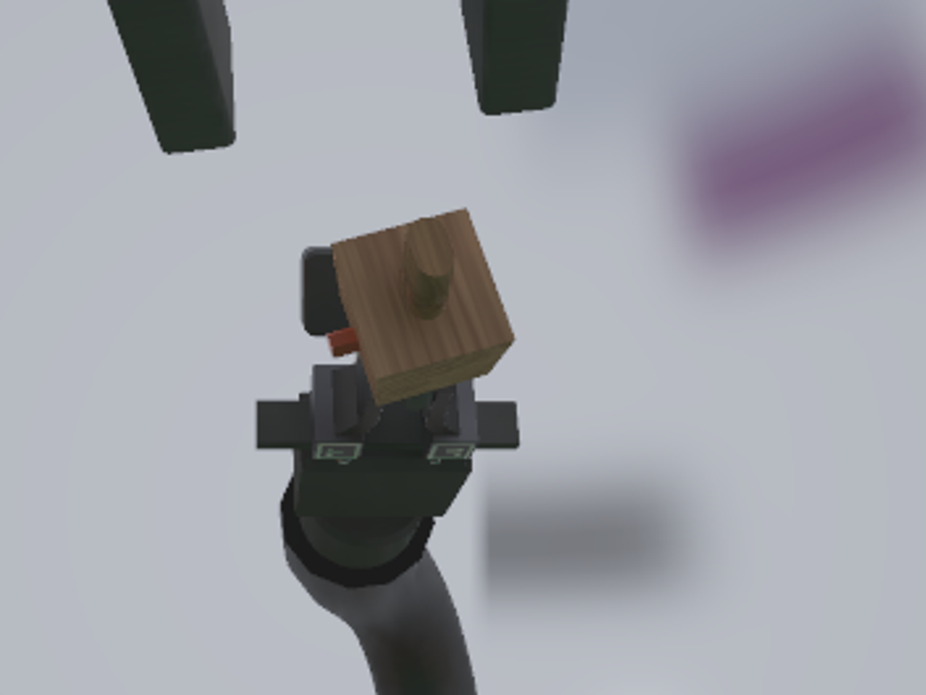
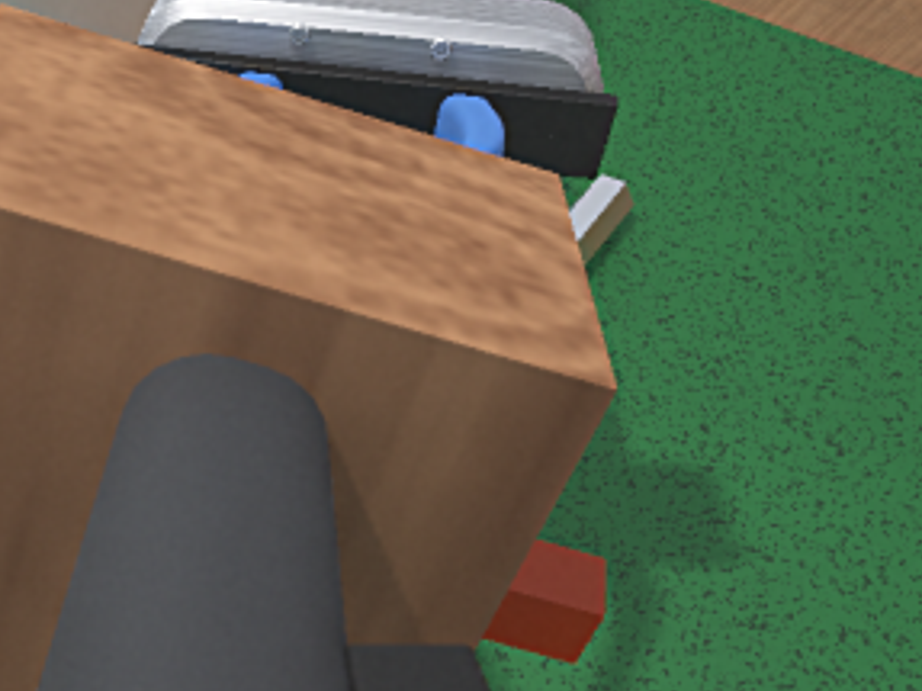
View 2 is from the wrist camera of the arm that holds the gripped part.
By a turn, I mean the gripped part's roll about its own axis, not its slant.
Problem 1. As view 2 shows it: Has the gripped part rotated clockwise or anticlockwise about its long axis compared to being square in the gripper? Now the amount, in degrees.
Clockwise, 15°
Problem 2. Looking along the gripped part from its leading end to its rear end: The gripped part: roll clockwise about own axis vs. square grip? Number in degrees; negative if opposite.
-15
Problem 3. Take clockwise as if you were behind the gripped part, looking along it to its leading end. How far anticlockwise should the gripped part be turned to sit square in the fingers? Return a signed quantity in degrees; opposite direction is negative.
15
